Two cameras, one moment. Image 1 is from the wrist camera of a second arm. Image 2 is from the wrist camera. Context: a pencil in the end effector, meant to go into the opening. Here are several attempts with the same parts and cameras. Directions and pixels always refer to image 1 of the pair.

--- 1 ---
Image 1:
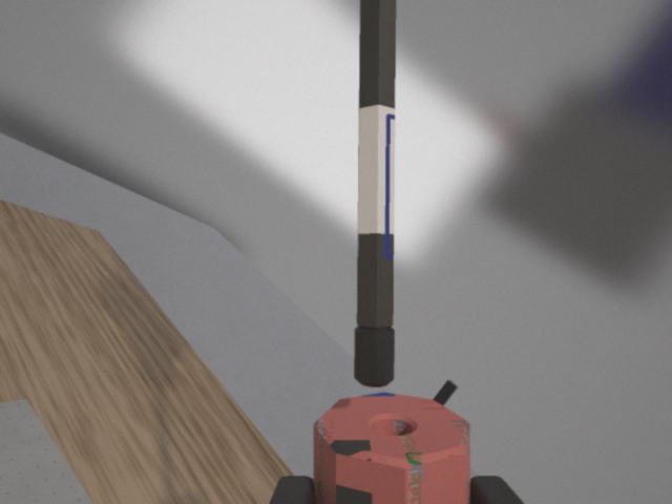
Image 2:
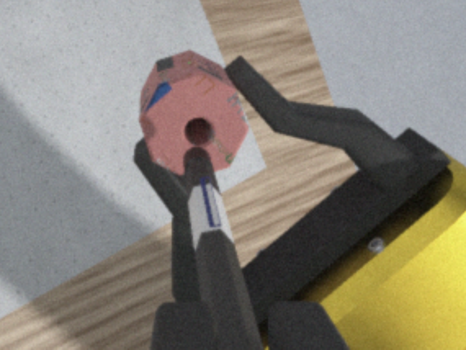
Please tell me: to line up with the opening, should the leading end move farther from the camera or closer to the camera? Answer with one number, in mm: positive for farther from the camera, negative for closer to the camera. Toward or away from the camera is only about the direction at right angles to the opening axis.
3
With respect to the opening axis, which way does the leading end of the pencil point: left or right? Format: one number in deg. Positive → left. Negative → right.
0
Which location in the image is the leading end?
[374, 382]
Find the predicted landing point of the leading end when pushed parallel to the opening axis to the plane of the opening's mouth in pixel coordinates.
[373, 430]
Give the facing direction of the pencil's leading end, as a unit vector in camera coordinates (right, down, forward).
[-0.01, 1.00, -0.01]

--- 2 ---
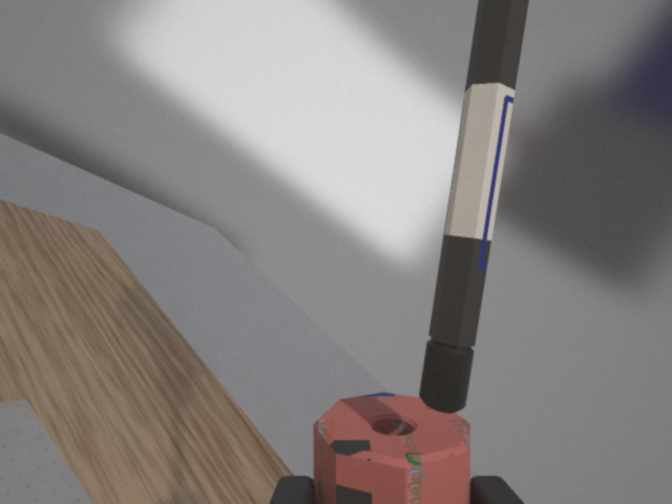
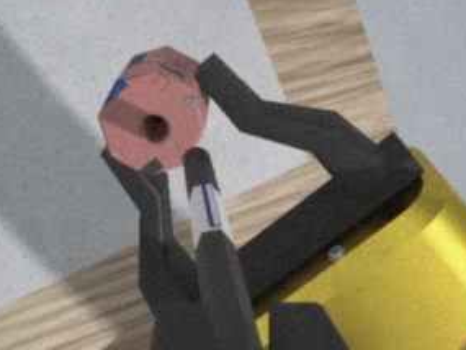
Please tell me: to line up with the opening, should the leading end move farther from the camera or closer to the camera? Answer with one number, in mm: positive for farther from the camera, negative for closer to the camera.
10
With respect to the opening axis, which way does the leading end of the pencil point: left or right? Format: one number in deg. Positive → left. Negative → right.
8
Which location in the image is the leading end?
[441, 405]
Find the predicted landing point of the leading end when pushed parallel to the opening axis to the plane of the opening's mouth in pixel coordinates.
[440, 456]
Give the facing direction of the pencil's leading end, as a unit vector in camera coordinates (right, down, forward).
[-0.13, 0.99, 0.06]

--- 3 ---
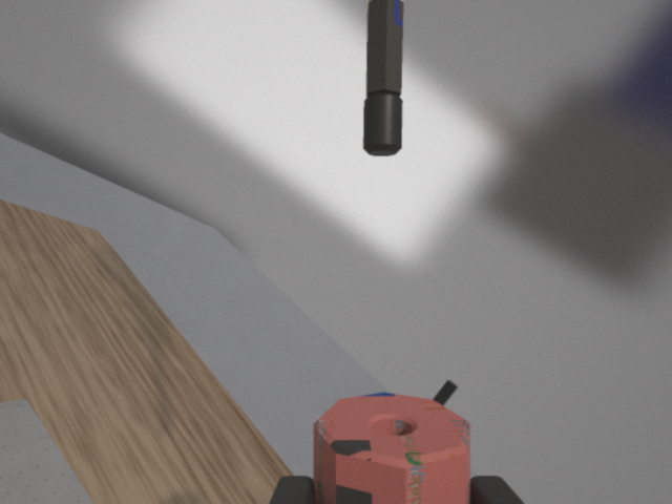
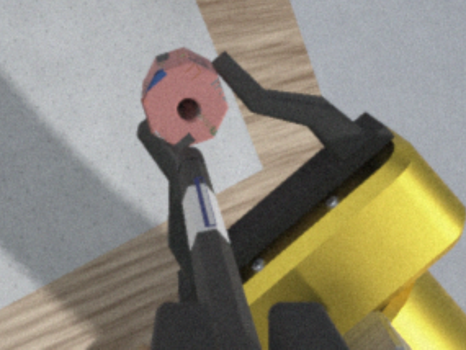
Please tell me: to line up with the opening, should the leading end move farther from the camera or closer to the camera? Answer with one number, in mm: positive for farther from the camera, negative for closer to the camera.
-1
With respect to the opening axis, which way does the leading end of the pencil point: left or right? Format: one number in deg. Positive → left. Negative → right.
1
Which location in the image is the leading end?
[382, 153]
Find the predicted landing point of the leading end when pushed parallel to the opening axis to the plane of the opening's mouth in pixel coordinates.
[381, 421]
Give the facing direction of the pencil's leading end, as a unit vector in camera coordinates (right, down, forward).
[-0.01, 1.00, 0.04]

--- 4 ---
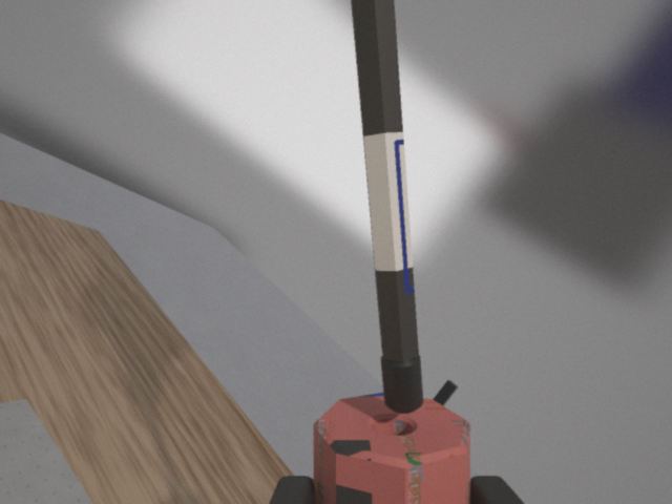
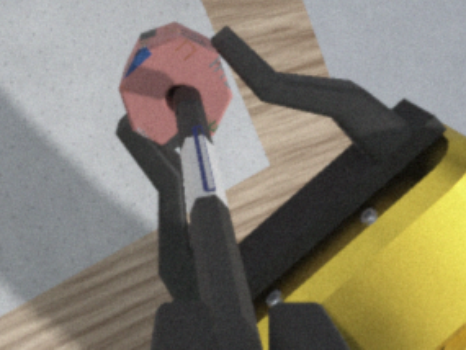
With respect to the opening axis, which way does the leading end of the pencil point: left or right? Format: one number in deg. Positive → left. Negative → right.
-4
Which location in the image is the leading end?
[404, 405]
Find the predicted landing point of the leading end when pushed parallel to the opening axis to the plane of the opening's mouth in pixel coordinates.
[404, 424]
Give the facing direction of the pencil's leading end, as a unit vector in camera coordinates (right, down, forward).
[0.10, 0.98, 0.19]

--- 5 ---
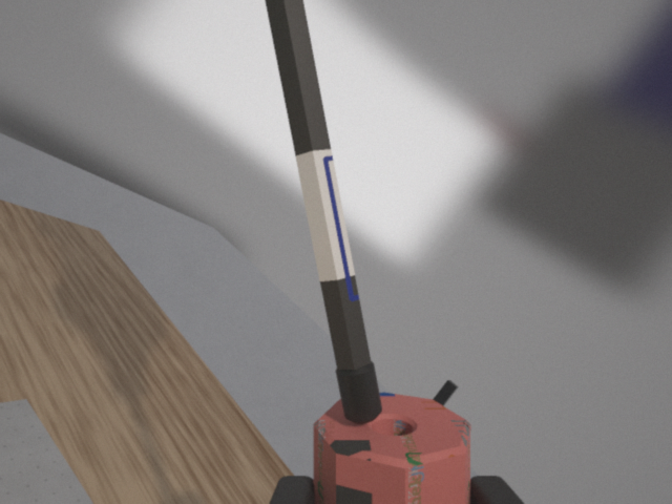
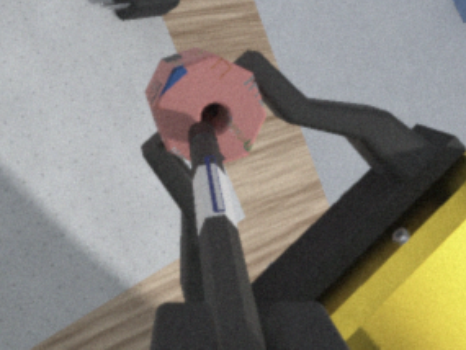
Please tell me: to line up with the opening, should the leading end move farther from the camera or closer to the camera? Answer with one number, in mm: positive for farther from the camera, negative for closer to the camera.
1
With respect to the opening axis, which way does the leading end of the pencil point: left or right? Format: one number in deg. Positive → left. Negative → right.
-10
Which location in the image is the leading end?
[364, 416]
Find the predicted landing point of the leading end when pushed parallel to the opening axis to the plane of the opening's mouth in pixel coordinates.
[364, 424]
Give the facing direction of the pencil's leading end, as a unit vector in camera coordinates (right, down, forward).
[0.19, 0.98, 0.09]
